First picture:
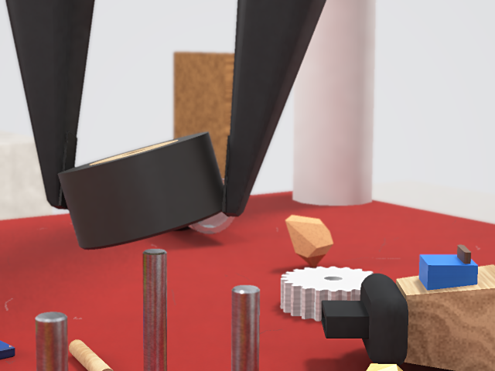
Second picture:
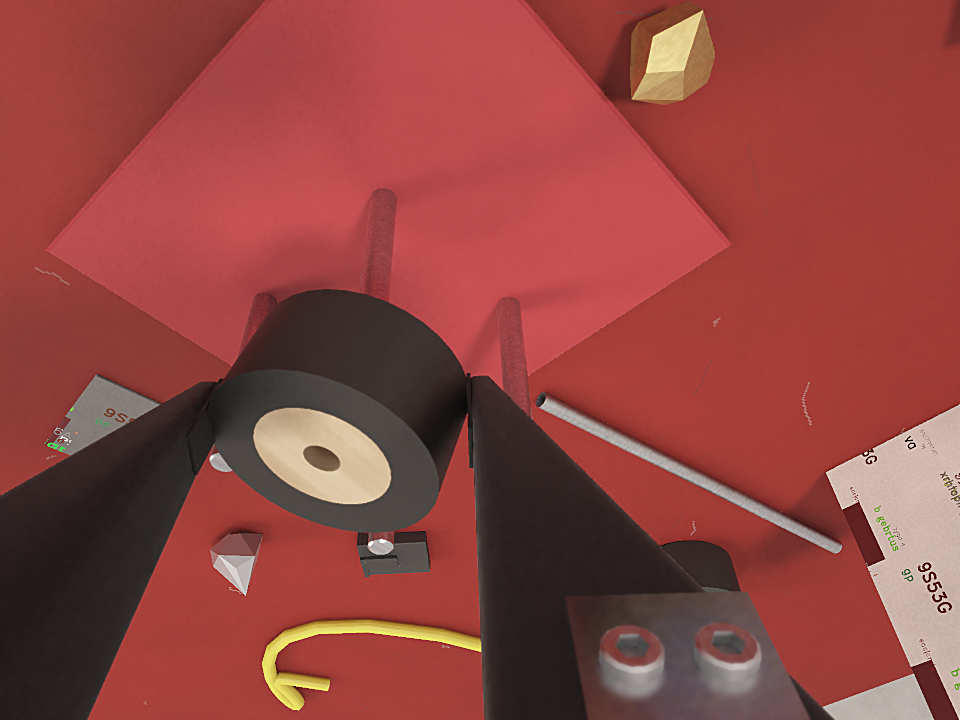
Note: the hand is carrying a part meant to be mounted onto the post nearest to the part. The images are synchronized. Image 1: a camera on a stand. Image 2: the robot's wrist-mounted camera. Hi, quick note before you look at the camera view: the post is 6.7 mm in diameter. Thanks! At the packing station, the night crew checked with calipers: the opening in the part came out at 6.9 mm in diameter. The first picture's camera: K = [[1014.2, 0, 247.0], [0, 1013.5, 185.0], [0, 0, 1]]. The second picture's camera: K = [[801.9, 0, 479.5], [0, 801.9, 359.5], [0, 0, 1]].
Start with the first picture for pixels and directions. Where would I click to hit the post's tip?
(154, 250)
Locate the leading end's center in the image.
(155, 226)
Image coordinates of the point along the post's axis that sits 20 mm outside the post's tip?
(154, 179)
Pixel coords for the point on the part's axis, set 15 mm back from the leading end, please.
(140, 174)
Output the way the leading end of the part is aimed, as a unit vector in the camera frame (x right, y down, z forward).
[0.26, 0.96, 0.10]
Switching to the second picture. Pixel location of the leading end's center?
(364, 374)
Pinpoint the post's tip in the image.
(368, 356)
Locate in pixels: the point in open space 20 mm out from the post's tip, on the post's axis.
(360, 431)
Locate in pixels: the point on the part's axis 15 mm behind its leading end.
(335, 431)
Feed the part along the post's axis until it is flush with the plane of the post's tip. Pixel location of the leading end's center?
(366, 351)
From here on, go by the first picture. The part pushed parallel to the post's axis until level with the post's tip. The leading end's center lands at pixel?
(155, 249)
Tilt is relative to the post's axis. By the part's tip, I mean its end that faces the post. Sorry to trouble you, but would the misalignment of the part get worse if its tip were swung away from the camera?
No
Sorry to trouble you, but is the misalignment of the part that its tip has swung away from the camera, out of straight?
No
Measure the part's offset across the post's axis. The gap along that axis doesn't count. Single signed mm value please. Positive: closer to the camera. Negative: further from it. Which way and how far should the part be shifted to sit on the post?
1
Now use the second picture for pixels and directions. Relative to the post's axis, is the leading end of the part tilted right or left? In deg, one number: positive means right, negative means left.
16
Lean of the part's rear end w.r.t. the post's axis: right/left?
Left
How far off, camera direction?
1 mm too close to the camera.
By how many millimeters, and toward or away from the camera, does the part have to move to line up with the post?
1 mm away from the camera.
